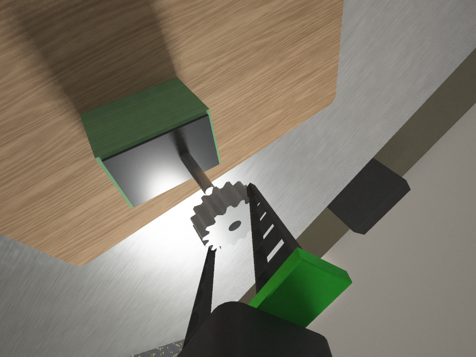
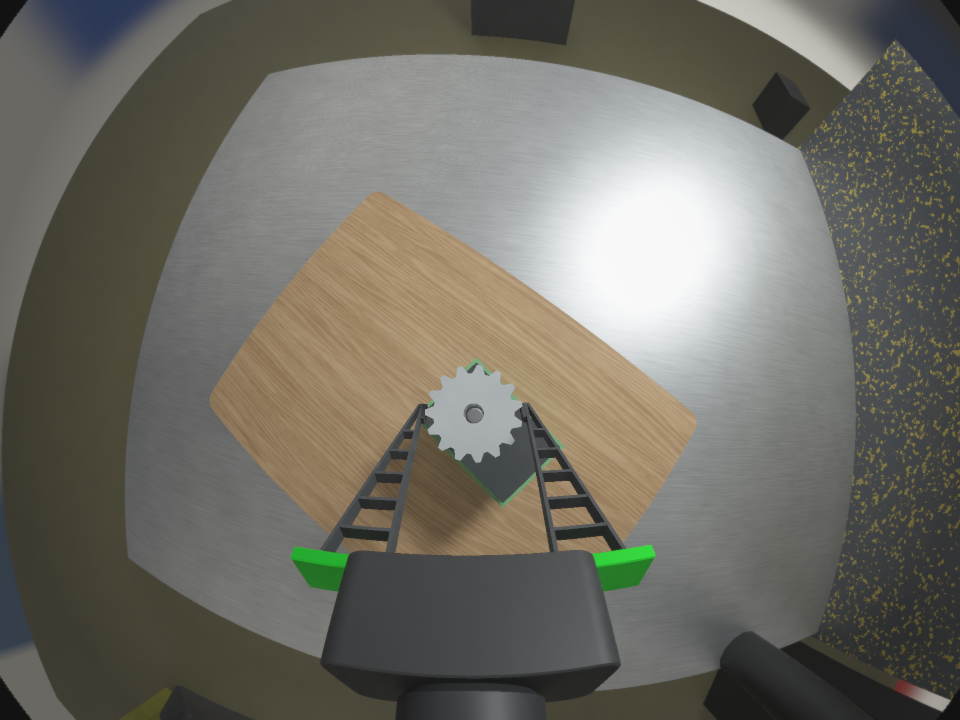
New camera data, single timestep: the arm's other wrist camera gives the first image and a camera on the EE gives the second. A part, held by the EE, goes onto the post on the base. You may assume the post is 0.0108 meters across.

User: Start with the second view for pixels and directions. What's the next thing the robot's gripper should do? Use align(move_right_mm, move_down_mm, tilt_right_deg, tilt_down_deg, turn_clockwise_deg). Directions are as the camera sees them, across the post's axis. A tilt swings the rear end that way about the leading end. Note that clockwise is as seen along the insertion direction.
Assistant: align(0.0, -0.2, 0, 0, 0)
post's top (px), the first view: (209, 190)
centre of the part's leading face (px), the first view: (221, 207)
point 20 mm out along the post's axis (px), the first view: (221, 206)
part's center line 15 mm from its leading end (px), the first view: (230, 220)
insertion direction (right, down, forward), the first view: [-0.53, -0.61, 0.59]
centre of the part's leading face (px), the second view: (474, 414)
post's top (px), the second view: (475, 415)
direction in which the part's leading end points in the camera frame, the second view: [-0.01, 0.19, 0.98]
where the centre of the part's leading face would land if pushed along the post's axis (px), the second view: (475, 416)
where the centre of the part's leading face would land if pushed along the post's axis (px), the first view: (209, 190)
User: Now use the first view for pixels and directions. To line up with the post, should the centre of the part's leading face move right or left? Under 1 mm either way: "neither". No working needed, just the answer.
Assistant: neither
